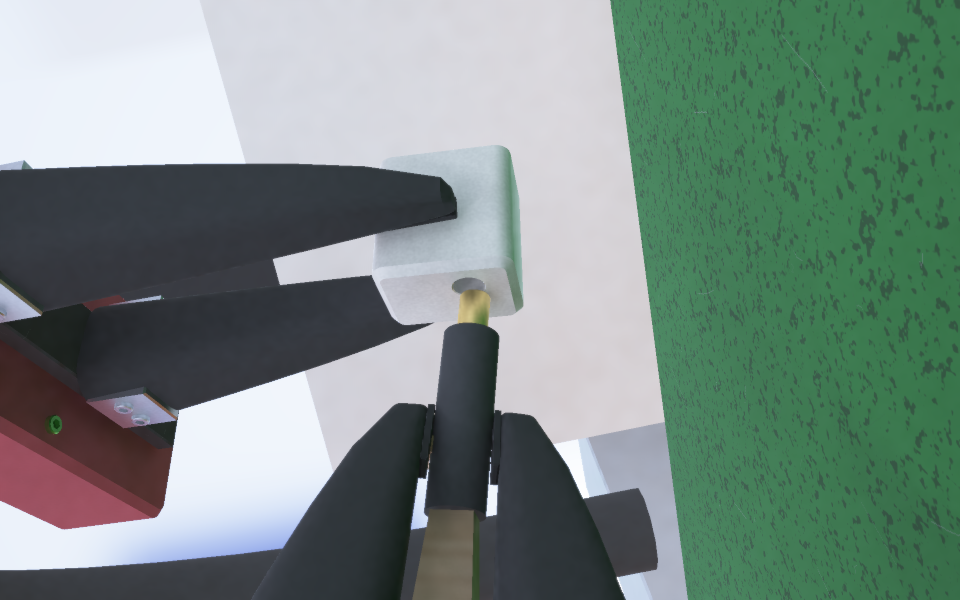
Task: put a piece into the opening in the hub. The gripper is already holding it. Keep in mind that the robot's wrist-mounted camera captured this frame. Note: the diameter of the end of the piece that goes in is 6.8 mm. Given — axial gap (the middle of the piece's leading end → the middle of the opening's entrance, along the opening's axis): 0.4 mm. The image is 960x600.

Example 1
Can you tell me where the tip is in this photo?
(475, 296)
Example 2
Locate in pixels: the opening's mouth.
(468, 287)
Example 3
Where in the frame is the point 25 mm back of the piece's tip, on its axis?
(465, 400)
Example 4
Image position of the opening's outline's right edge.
(484, 287)
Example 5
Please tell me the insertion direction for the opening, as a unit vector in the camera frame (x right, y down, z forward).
[-0.01, -0.84, 0.54]
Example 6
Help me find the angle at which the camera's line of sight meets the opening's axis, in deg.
57
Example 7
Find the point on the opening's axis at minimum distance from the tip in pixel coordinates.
(468, 288)
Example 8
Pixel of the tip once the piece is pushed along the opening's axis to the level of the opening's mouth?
(475, 295)
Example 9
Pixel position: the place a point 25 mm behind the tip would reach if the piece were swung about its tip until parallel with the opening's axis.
(475, 399)
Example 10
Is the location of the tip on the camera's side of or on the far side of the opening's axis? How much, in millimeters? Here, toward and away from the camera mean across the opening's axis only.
3 mm to the far side
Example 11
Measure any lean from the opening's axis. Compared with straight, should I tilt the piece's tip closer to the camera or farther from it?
Farther from the camera.
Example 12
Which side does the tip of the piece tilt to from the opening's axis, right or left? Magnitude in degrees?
5 deg right
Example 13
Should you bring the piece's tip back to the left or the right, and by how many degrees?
The left, 5°
